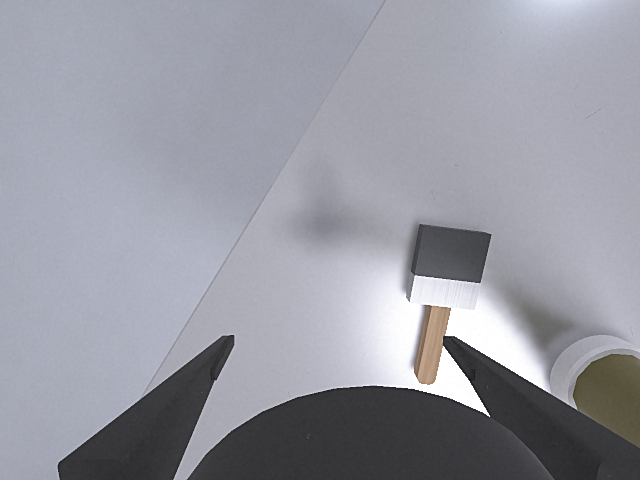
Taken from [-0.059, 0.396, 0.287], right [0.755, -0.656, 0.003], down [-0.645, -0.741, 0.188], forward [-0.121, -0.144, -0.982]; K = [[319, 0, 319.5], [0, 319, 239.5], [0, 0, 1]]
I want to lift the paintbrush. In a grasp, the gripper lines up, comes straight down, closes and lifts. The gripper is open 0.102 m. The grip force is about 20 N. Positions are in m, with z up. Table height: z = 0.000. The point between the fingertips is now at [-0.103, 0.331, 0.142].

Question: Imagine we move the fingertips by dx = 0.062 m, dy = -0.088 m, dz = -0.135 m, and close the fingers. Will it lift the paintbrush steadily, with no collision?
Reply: Yes.

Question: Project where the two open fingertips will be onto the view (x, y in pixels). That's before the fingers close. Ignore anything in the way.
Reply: [387, 293] and [497, 293]

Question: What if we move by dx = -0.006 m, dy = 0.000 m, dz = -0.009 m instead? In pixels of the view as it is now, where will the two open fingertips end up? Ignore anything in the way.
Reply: [230, 338] and [426, 338]

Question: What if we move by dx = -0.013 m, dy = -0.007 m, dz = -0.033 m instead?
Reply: [241, 334] and [411, 334]

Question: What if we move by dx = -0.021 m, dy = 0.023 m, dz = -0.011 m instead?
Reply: [181, 323] and [376, 323]

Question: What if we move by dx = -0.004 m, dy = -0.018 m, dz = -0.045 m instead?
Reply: [267, 328] and [427, 329]
